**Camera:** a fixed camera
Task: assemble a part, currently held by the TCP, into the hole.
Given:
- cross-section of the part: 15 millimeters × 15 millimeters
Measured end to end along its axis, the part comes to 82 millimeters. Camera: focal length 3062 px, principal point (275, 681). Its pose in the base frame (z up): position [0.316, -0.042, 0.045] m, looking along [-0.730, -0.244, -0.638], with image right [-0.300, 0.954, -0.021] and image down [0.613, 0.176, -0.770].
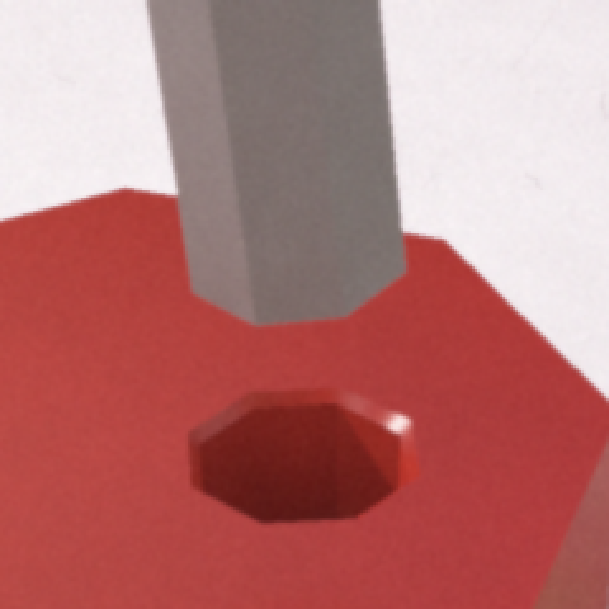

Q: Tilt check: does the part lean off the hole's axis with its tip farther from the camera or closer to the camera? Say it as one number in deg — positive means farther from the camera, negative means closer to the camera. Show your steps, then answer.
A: If it were straight, the part would be seen about 58° from end-on
It's seen about 53° from end-on
Its upper end leans 58 - 53 = 5° closer to the camera, so its tip points farther from the camera
Answer: 5
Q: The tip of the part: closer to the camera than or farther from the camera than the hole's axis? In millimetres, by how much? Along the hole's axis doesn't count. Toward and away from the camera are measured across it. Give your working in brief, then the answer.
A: Tip at (298, 255), hole at (302, 453)
Gap along the axis ≈ 19.2 mm
Pushed straight in, it lands at (302, 476)
Its miss has a component of 22.9 px closer to the camera
Scale that way ≈ 7.8 px/mm
Offset = 22.9 / 7.8 = 2.9 mm
Answer: closer, 2.9 mm
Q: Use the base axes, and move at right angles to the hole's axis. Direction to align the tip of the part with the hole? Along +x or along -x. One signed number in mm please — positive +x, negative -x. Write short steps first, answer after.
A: Move right ≈ 0.0 mm, along [-0.30, 0.95, 0.00]
Move farther from the camera ≈ 2.9 mm, along [-0.95, -0.30, 0.00]
x: 0.0 × -0.3 + 2.9 × -0.95 = -2.8 mm
Answer: -2.8
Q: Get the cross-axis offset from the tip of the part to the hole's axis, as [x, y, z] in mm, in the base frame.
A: [-2.8, -0.9, 0.0]
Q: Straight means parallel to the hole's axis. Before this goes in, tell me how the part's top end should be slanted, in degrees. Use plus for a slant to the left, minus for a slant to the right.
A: -5°
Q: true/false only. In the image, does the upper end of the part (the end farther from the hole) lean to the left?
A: true
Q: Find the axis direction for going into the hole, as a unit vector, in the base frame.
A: [0.00, 0.00, -1.00]
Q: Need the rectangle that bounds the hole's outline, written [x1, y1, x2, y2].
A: [199, 394, 406, 516]
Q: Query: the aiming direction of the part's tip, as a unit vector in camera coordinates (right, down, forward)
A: [0.11, 0.71, 0.70]
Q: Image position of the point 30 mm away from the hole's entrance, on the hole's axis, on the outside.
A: (295, 98)
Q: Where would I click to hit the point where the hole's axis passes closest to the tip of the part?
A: (298, 233)
